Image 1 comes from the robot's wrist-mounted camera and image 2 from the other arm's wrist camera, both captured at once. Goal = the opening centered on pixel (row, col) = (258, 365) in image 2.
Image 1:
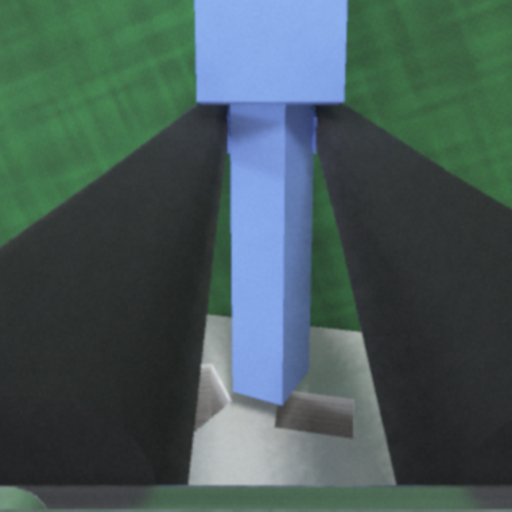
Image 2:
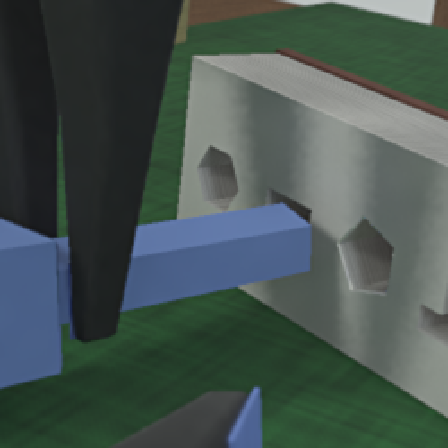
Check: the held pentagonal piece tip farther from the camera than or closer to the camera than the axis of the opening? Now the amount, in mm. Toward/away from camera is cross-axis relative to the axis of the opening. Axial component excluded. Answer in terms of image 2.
18.5 mm farther
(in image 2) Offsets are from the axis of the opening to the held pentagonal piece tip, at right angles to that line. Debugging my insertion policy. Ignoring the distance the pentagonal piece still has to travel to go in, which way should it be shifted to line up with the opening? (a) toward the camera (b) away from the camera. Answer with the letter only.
a
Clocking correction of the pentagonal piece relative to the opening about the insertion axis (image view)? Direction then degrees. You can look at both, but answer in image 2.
CW 9 deg
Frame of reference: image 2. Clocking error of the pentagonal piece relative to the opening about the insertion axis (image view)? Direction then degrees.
CCW 9 deg
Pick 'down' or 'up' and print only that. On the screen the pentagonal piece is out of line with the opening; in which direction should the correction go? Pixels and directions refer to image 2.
down
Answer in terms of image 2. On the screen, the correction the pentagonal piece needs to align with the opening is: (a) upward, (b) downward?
(b) downward
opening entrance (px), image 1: (188, 395)
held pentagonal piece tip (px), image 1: (267, 370)
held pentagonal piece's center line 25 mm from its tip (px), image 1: (267, 281)
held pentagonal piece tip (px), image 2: (289, 241)
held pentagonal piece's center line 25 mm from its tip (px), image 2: (213, 256)
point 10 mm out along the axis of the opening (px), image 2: (337, 264)
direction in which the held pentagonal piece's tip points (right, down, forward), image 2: [0.68, -0.15, 0.72]
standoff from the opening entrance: 8.9 mm
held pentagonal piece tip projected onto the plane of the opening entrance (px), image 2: (314, 237)
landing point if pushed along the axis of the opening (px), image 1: (267, 400)
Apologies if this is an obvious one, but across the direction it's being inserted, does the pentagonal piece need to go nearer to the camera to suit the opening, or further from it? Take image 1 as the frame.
further
